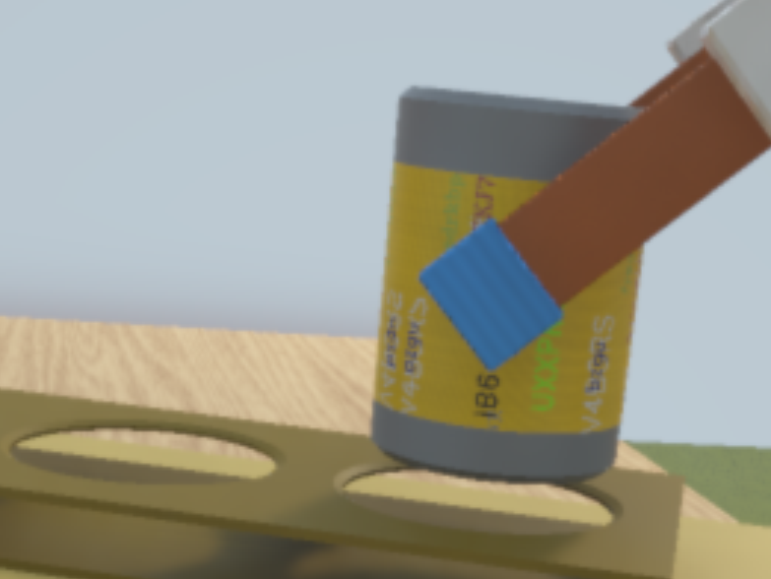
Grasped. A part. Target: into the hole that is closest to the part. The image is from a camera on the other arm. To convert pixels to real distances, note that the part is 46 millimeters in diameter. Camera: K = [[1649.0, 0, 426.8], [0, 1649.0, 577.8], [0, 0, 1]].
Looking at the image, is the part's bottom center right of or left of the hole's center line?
Right
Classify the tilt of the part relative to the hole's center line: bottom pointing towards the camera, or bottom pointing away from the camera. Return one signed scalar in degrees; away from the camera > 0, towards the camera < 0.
0
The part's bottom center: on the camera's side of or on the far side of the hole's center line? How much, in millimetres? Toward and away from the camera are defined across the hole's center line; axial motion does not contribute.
Unclear from this view: somewhere between 7.0 mm to the camera's side and 3.0 mm to the far side. A closer look or another angle would help.
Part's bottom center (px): (491, 456)
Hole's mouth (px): (478, 493)
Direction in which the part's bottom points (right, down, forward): [-0.09, 0.95, 0.29]
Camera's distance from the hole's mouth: 31.0 cm
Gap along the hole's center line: 7.2 mm
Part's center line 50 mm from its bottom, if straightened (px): (521, 183)
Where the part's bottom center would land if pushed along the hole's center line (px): (487, 494)
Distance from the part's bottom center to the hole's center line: 1.8 mm
